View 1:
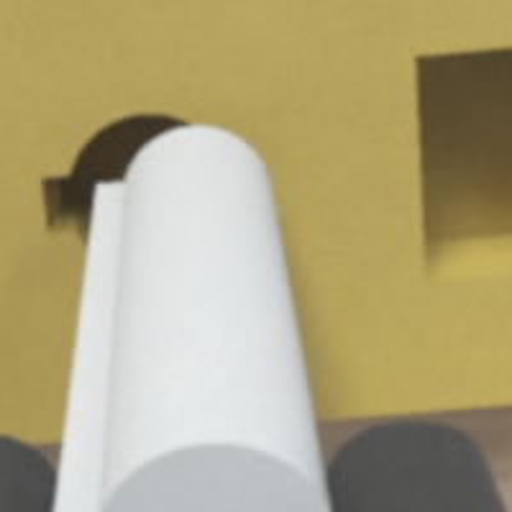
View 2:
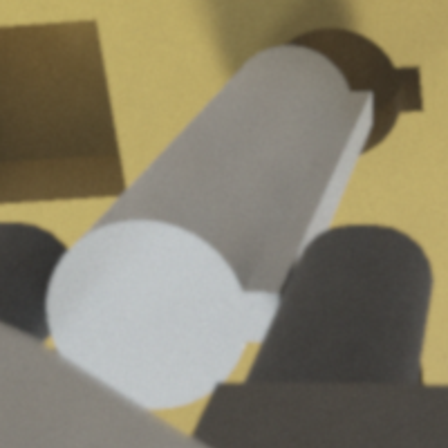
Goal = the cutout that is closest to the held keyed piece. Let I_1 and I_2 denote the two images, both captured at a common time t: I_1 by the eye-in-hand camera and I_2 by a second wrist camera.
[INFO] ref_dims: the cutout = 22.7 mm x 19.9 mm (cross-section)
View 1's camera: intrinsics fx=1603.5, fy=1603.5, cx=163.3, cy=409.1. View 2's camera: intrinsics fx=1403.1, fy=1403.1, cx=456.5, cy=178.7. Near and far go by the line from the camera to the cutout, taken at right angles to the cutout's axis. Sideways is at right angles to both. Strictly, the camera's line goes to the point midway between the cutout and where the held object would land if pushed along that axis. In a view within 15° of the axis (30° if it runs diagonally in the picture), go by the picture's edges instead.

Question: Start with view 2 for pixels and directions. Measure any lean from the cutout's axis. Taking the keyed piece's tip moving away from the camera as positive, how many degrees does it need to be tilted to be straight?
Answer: -5°
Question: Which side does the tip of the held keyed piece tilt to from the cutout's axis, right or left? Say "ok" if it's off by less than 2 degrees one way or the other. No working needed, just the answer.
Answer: right
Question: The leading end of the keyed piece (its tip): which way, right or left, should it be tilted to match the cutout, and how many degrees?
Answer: Left, 3°
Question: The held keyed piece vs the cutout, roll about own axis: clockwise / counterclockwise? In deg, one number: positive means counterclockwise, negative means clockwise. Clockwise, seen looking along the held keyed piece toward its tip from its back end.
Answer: -4
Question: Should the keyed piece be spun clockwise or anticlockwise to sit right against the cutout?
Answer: anticlockwise
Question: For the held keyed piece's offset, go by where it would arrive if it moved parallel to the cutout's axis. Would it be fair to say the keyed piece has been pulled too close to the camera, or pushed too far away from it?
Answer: pushed
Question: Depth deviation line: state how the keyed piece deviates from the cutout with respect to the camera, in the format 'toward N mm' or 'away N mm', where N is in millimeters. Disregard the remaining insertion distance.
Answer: away 2.4 mm
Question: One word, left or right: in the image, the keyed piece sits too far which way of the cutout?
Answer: left
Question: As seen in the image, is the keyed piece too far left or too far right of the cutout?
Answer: Too far left
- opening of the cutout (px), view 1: (149, 196)
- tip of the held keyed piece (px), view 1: (197, 199)
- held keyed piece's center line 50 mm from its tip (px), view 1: (206, 378)
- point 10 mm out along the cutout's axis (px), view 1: (146, 216)
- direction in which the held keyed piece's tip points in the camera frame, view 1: [0.00, -0.43, 0.90]
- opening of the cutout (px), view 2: (333, 94)
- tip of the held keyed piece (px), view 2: (290, 106)
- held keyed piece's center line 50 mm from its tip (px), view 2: (217, 213)
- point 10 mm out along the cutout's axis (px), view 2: (326, 117)
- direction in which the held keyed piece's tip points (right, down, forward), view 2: [0.04, -0.28, 0.96]
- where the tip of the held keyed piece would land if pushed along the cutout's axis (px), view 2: (294, 97)
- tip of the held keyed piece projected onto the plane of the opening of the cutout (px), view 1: (197, 192)
